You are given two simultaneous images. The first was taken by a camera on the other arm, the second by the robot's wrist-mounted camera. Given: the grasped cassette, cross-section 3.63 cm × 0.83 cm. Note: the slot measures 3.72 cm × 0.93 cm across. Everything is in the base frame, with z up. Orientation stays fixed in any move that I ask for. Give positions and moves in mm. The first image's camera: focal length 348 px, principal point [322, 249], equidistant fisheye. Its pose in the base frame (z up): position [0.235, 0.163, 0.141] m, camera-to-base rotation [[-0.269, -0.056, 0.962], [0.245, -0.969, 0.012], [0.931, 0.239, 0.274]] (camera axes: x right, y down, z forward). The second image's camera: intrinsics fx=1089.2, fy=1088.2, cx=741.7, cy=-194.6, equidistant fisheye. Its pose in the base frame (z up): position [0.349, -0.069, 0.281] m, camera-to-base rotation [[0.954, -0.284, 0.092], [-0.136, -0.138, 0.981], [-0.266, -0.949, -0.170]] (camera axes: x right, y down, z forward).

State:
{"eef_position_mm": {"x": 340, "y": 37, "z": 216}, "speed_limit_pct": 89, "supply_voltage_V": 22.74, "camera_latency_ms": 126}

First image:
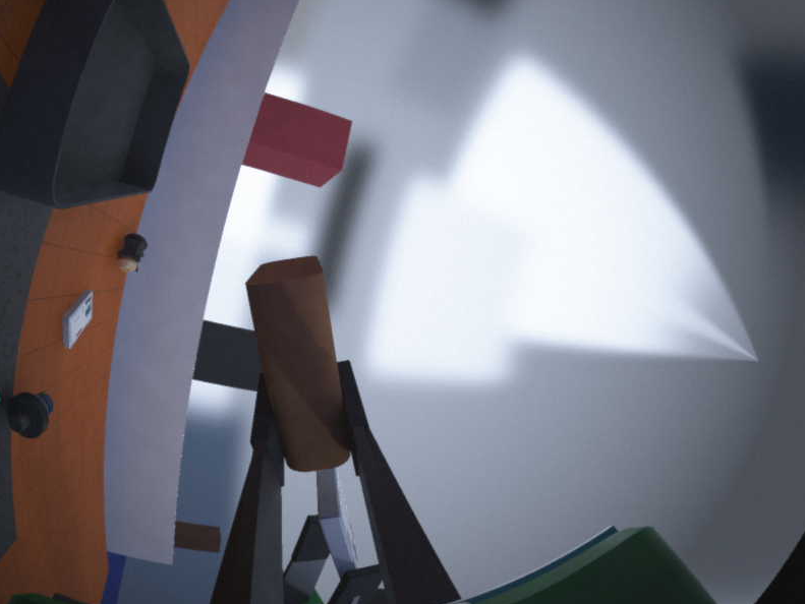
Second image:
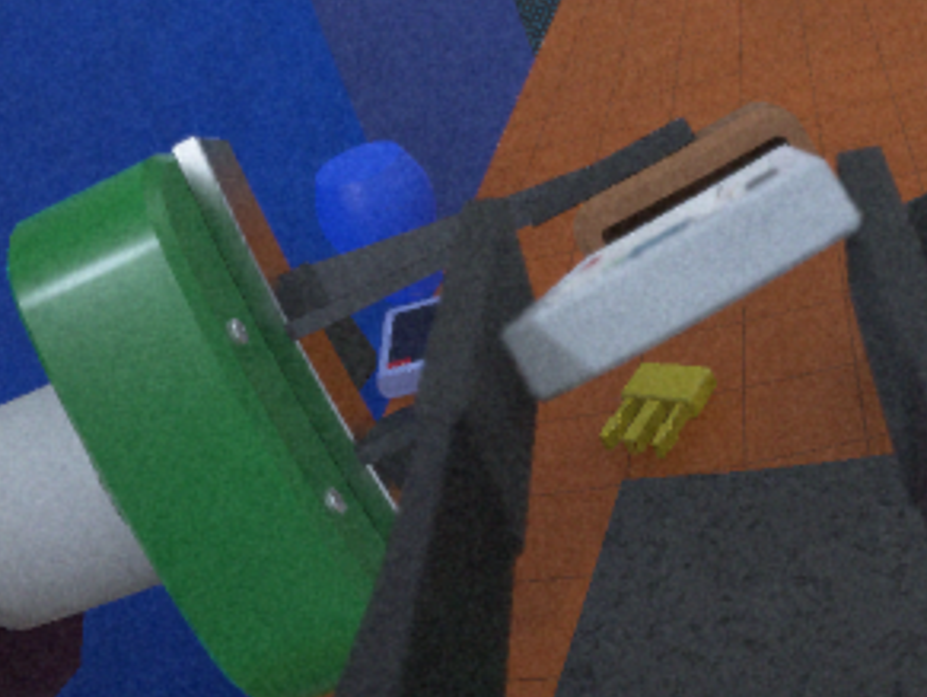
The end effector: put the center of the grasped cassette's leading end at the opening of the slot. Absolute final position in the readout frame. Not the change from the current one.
{"x": 340, "y": 62, "z": 205}
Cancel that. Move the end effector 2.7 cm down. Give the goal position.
{"x": 340, "y": 37, "z": 189}
